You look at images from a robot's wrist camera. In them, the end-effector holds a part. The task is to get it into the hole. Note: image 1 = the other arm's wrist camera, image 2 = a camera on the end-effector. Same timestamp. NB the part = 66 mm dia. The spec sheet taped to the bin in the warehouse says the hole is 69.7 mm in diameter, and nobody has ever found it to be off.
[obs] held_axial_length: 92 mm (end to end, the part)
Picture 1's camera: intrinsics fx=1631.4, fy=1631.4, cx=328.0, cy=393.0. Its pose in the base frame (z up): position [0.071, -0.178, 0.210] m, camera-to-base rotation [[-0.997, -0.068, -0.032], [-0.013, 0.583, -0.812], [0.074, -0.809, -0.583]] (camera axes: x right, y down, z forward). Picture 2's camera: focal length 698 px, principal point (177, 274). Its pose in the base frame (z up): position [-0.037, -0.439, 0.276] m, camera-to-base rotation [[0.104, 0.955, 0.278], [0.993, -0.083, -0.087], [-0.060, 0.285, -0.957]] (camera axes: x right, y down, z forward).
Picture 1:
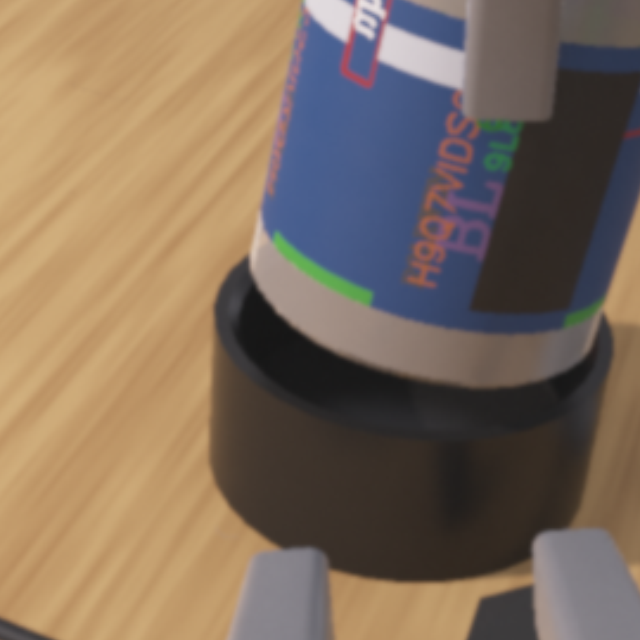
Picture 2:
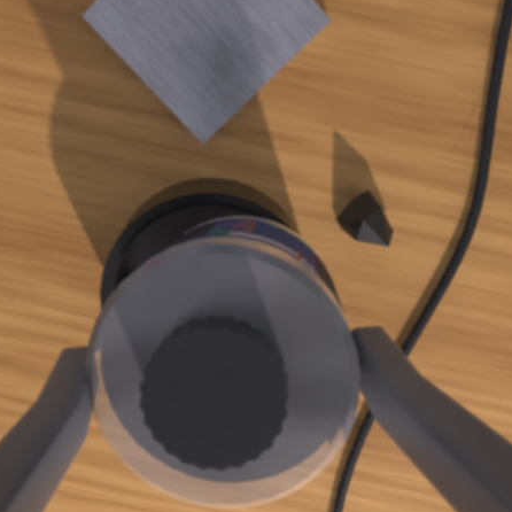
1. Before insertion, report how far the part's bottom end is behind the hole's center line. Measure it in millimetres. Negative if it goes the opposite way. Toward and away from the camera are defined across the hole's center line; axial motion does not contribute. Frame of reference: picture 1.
-11.5

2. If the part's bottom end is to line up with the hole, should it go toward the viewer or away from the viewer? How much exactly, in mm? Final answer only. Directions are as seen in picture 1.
Away, 11.5 mm

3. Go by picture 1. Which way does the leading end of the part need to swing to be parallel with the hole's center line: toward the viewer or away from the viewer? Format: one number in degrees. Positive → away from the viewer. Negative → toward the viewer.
6

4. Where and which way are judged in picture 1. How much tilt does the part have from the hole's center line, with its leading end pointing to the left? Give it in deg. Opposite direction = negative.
7

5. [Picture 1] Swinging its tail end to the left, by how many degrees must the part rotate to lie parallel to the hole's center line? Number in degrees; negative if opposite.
7
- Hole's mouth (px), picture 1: (414, 318)
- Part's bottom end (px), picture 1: (420, 299)
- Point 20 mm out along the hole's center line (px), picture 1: (424, 231)
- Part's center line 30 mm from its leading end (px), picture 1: (459, 153)
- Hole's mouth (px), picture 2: (208, 300)
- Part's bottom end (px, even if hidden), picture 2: (240, 310)
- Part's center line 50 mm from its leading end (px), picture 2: (228, 349)
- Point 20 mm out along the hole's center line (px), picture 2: (207, 319)
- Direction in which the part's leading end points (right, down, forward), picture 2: [0.16, -0.17, 0.97]
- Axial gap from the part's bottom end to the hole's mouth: 12.0 mm
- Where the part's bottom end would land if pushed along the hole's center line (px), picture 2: (239, 299)
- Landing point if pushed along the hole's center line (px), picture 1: (414, 351)

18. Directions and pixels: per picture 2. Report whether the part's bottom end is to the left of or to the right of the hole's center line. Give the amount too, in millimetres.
Right, 11.6 mm

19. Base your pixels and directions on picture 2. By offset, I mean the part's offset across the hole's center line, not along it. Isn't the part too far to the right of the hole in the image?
Yes

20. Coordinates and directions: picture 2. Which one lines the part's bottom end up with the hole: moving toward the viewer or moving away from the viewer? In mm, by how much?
Away, 0.5 mm

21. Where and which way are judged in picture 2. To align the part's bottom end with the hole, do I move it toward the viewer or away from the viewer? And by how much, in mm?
Away, 0.5 mm
